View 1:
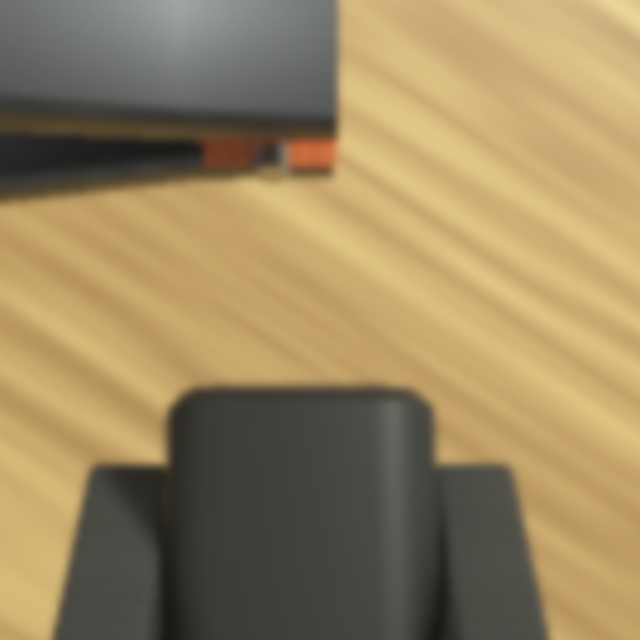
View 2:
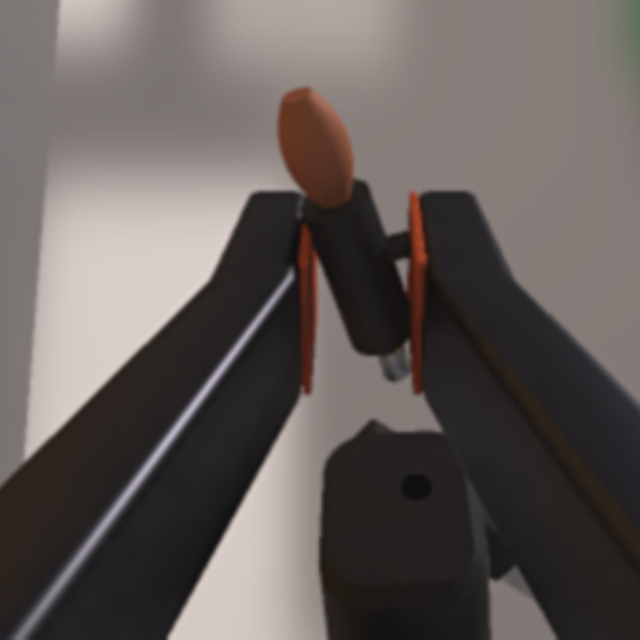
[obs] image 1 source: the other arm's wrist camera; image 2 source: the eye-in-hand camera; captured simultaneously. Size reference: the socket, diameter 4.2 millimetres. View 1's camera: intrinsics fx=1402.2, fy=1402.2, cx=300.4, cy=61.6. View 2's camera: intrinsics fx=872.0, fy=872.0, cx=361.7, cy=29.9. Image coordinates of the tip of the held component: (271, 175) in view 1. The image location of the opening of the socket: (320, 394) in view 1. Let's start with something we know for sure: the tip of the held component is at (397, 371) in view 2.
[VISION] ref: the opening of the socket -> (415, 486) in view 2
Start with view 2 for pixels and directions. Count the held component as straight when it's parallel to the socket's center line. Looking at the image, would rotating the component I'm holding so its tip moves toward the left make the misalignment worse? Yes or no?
No

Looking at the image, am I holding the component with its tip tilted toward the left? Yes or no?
No

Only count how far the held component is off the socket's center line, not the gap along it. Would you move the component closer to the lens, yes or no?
No

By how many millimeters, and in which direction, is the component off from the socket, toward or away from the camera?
5.1 mm toward the camera
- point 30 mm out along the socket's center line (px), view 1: (319, 105)
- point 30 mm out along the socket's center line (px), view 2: (402, 289)
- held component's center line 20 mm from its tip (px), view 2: (344, 225)
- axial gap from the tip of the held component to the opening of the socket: 22.7 mm
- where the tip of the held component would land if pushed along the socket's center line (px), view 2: (408, 521)
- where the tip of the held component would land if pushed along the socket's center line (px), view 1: (269, 395)
